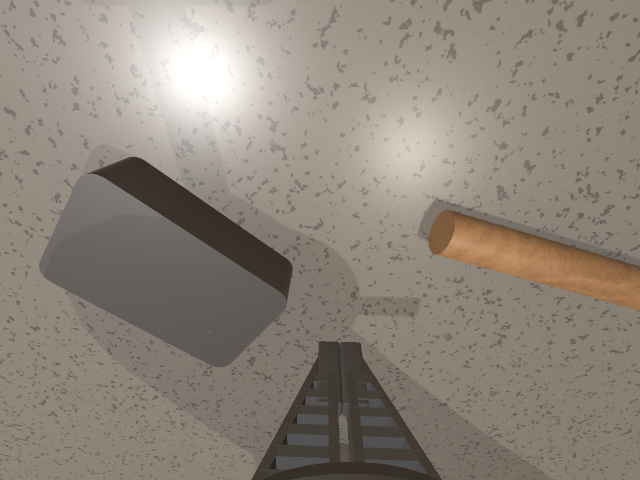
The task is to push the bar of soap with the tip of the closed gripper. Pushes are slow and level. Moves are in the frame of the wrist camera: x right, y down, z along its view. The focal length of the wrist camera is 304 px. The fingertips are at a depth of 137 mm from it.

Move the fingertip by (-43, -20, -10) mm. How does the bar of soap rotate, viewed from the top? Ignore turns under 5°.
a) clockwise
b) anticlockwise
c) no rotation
c

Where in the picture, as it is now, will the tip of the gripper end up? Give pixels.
(237, 307)

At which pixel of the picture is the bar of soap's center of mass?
(179, 269)

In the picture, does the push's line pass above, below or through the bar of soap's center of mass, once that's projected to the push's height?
Through it
